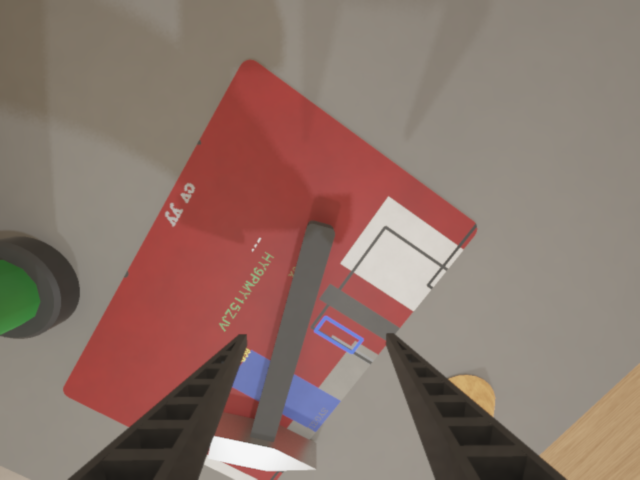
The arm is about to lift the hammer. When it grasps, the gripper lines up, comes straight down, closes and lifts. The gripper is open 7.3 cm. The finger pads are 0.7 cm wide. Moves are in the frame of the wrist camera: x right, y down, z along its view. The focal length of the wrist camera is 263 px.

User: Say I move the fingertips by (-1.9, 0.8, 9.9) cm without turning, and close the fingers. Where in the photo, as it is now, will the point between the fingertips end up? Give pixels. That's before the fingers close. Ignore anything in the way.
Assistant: (296, 306)

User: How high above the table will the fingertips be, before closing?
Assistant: 1.2 cm

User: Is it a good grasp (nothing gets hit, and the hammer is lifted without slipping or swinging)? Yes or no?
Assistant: No

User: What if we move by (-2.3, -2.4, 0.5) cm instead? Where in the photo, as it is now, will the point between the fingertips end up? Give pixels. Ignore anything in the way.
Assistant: (273, 292)

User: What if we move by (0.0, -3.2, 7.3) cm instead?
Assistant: (317, 265)
